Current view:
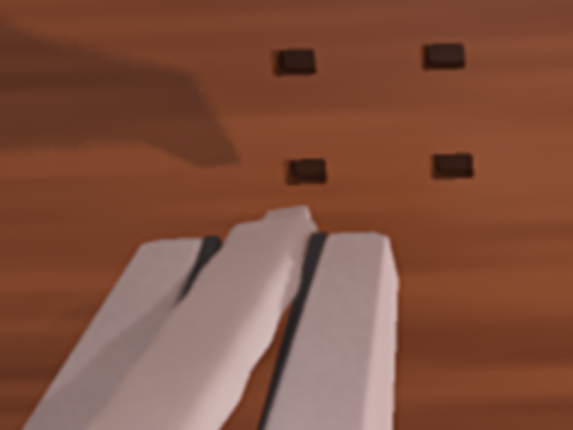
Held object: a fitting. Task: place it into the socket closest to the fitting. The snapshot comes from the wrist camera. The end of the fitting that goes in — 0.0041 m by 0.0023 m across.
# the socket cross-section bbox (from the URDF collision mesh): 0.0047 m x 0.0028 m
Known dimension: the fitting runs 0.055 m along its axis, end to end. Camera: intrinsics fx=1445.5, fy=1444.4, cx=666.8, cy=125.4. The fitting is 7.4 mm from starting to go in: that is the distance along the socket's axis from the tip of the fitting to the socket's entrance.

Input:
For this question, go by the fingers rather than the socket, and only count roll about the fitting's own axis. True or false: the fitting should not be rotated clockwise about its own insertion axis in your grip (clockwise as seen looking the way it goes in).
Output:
False
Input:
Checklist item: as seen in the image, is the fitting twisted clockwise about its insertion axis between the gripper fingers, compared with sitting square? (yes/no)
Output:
No
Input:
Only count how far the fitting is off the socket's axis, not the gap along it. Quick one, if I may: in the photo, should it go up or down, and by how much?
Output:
Up, 2.9 mm
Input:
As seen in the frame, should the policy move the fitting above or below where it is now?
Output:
Above
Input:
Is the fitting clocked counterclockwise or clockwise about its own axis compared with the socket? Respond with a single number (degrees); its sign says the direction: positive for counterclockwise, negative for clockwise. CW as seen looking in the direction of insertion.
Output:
6
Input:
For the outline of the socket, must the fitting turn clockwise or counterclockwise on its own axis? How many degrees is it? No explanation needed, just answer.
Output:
Clockwise, 6 degrees
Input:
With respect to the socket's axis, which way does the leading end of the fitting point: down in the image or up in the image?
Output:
Up
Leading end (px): (289, 218)
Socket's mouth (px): (304, 171)
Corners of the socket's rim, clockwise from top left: (281, 159), (325, 158), (328, 183), (284, 185)
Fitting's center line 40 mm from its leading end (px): (178, 391)
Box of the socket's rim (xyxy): [281, 158, 328, 185]
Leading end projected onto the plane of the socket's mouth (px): (309, 197)
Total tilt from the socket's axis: 4 degrees
